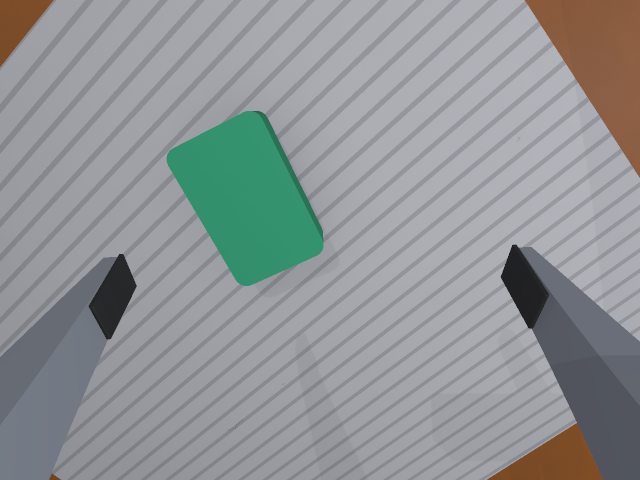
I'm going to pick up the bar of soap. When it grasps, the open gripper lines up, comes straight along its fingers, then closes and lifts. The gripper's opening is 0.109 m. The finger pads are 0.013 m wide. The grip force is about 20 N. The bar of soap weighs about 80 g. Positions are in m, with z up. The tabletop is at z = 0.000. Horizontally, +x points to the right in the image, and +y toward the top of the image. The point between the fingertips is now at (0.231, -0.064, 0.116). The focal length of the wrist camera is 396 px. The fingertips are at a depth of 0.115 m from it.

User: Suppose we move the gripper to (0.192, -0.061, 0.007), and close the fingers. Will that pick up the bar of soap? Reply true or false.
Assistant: true
